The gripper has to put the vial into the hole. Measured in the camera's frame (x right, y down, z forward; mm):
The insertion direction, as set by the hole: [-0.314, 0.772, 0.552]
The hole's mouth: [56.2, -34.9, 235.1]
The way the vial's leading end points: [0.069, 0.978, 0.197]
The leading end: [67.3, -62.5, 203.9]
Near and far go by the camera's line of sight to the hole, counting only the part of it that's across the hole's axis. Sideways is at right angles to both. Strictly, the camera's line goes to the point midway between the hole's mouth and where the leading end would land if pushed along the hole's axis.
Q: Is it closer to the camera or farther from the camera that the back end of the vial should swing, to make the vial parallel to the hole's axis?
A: Closer
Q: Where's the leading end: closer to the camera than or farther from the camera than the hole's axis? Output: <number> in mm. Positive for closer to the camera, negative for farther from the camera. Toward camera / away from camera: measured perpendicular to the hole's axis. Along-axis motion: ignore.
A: +10
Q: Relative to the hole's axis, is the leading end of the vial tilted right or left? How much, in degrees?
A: 29° right
